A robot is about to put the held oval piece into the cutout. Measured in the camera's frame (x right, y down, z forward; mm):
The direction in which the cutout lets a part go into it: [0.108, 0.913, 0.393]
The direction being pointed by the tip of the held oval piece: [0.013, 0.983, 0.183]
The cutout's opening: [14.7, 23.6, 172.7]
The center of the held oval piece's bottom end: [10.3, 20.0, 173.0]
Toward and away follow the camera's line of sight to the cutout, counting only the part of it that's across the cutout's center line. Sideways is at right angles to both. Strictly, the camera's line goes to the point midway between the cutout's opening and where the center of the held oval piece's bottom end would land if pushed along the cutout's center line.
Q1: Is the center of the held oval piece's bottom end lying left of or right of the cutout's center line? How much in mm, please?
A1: left, 4.1 mm
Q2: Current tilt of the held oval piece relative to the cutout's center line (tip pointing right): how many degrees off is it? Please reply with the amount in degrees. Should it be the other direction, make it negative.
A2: -5
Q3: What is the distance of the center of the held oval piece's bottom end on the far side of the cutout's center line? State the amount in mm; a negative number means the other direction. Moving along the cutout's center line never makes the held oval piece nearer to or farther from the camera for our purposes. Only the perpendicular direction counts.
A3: 1.6
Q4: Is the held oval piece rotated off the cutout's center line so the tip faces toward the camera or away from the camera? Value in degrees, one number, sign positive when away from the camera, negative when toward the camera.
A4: -13
